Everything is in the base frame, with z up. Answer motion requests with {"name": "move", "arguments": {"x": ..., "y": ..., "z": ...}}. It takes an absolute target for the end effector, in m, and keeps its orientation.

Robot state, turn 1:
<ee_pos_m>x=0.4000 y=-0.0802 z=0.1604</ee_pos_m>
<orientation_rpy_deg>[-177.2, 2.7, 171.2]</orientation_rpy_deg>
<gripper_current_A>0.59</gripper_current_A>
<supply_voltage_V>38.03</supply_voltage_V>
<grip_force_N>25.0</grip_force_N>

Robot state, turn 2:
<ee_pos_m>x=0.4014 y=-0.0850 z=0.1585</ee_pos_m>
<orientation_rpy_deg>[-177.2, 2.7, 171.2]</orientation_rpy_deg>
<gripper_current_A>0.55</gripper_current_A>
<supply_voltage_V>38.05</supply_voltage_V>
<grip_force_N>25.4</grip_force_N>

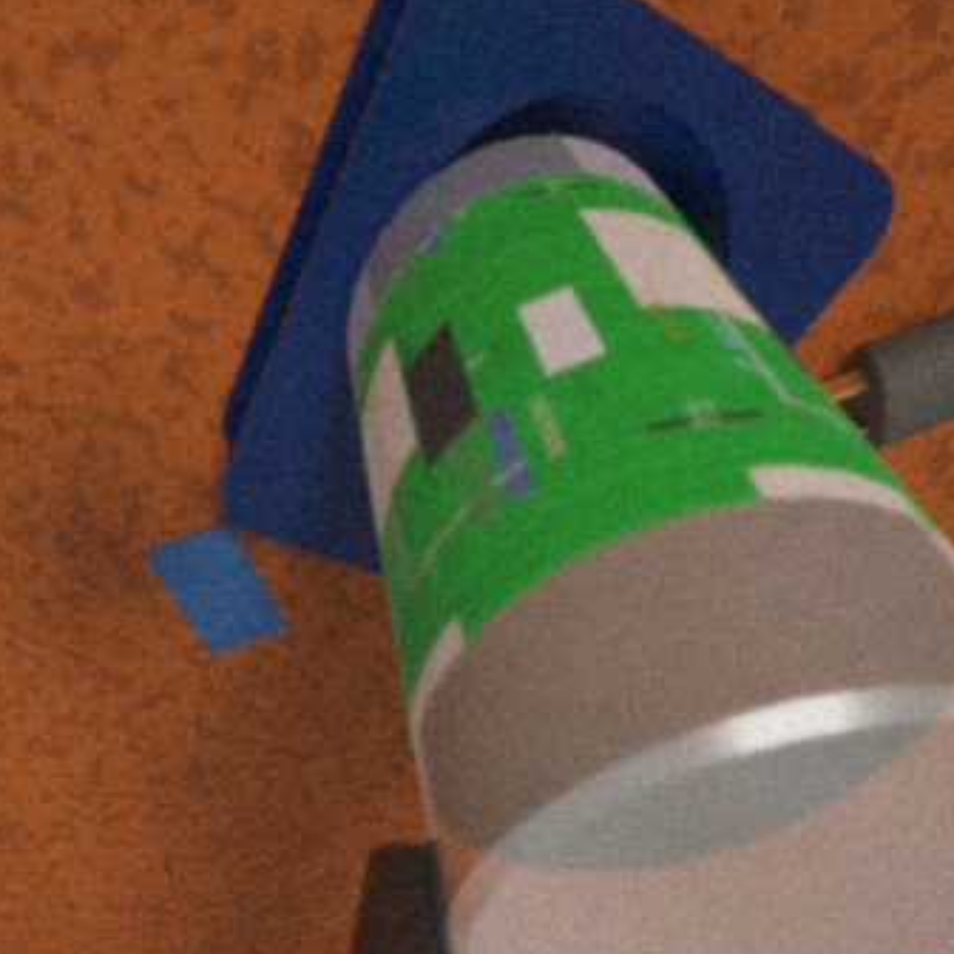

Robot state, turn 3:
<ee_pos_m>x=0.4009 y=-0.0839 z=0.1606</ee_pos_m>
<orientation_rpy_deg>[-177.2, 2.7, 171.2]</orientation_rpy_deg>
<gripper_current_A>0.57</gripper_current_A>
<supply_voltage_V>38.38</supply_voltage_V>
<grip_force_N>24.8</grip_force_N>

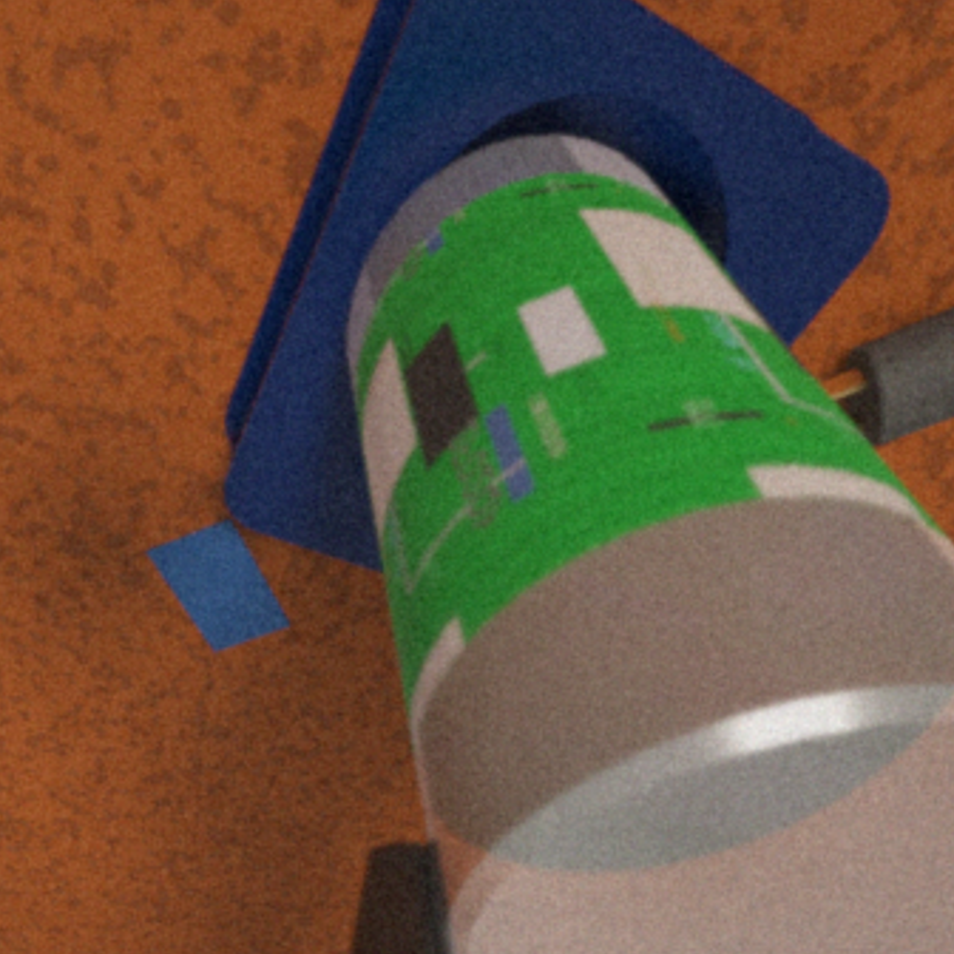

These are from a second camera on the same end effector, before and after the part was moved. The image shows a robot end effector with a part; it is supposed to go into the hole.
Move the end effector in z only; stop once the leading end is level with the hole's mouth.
{"name": "move", "arguments": {"x": 0.4009, "y": -0.0839, "z": 0.1583}}
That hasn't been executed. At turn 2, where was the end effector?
x=0.4014 y=-0.0850 z=0.1585
